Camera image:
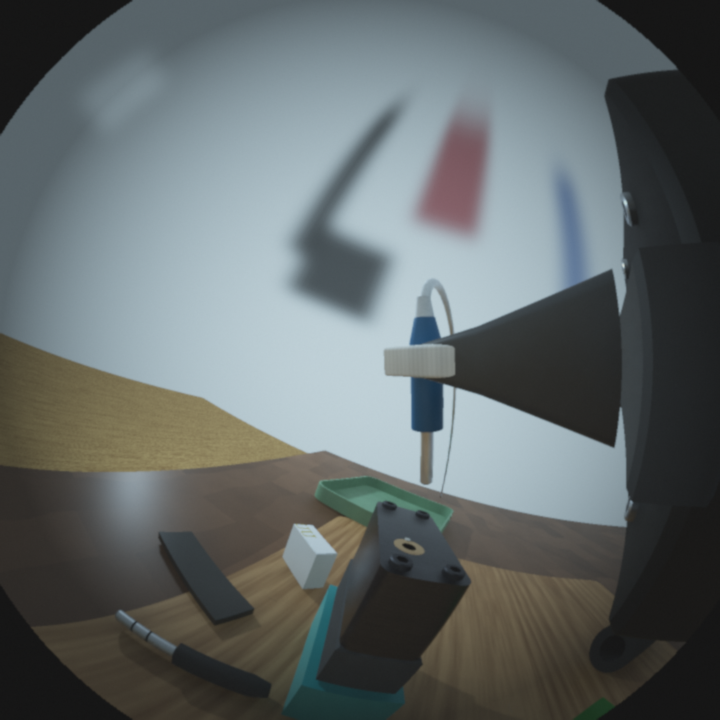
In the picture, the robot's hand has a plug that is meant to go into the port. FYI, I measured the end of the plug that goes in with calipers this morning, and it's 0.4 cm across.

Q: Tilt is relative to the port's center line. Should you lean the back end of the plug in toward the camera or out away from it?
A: away
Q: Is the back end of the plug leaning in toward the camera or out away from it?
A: toward
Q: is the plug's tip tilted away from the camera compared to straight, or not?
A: yes
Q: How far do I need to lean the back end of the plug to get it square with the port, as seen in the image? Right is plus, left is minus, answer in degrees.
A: 16°
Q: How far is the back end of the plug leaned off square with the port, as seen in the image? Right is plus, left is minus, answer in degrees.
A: -16°
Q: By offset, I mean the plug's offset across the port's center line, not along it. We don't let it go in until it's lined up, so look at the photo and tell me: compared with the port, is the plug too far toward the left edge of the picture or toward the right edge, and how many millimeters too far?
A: Toward the left edge, 3 mm
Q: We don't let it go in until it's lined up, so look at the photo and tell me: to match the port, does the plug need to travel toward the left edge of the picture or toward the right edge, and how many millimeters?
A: Toward the right edge, 3 mm
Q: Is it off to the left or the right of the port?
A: left
